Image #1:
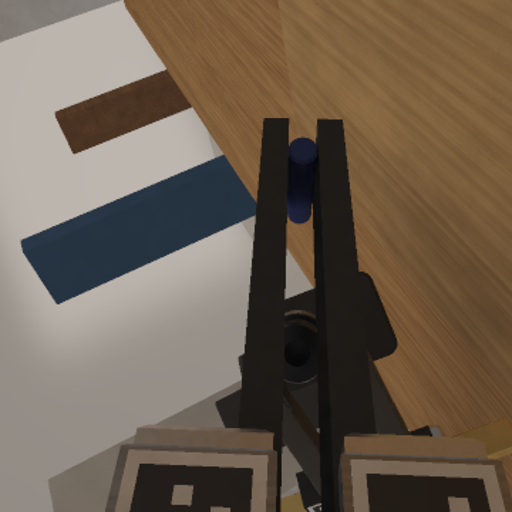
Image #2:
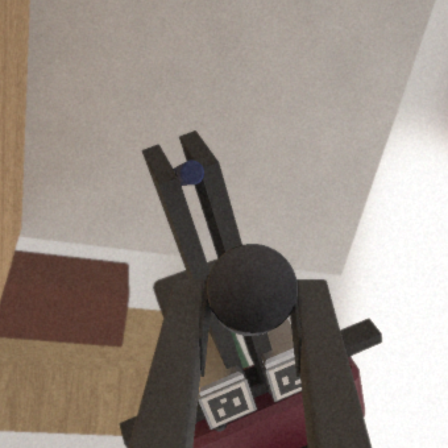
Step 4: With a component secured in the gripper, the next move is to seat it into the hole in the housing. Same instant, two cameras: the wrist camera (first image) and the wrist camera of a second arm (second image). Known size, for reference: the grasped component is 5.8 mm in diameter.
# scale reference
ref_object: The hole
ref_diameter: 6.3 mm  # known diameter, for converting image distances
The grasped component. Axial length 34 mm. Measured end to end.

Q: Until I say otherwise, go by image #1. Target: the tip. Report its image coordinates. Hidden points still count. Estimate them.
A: x=299, y=213
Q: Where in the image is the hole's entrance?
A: x=296, y=353
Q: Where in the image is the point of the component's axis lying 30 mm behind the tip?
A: x=302, y=157
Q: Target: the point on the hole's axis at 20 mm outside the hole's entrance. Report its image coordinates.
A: x=294, y=366
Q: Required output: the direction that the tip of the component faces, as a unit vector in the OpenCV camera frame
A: [0.03, 0.44, 0.90]
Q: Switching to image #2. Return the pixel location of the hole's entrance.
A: x=247, y=299
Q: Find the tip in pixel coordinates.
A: x=192, y=172
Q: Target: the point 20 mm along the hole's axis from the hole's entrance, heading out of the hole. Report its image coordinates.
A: x=243, y=305
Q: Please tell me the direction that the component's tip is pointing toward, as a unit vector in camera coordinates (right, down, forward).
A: [0.19, 0.20, -0.96]
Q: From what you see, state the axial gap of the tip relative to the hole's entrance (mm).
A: 6 mm
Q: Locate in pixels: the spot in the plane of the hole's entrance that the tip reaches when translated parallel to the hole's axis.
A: x=191, y=164
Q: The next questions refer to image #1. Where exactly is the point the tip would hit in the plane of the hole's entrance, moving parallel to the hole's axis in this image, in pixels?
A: x=299, y=215
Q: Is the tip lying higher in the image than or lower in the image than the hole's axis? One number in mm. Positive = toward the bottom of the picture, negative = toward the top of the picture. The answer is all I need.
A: -33
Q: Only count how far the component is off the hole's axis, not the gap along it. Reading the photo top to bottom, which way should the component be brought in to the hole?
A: Toward the bottom
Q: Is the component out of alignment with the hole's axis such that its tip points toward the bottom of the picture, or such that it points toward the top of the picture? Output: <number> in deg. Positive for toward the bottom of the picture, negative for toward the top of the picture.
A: 16
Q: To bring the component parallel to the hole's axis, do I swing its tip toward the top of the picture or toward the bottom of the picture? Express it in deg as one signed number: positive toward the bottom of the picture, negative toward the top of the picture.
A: -16
